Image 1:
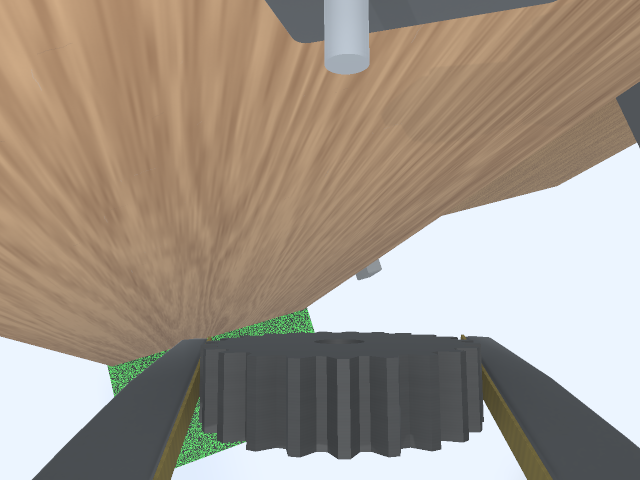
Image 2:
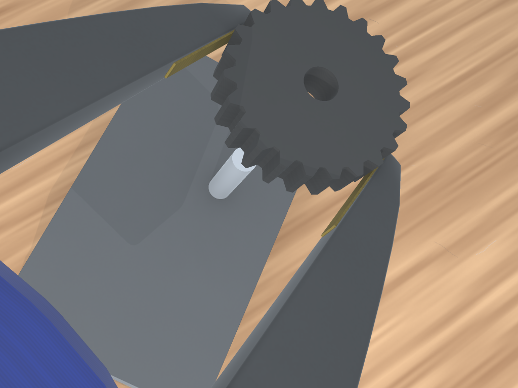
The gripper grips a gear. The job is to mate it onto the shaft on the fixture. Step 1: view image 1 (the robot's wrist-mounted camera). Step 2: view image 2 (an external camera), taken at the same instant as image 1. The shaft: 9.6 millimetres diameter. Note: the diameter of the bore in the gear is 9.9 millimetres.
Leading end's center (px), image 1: [339, 341]
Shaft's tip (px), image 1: [346, 64]
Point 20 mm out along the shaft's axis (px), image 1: [348, 155]
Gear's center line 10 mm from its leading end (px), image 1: [339, 394]
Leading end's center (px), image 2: [301, 105]
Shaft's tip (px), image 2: [244, 159]
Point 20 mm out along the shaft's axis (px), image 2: [261, 139]
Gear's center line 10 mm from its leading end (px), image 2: [315, 89]
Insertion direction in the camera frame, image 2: [-0.31, 0.29, 0.91]
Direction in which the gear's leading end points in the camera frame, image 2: [-0.31, 0.29, 0.91]
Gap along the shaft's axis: 58.1 mm
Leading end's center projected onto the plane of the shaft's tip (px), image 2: [241, 171]
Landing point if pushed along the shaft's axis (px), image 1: [336, 54]

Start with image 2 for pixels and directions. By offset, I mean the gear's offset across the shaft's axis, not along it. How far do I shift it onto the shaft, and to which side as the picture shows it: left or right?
1.1 mm to the right

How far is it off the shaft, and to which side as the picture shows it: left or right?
1.1 mm to the left

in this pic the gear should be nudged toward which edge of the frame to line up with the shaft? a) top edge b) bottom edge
a
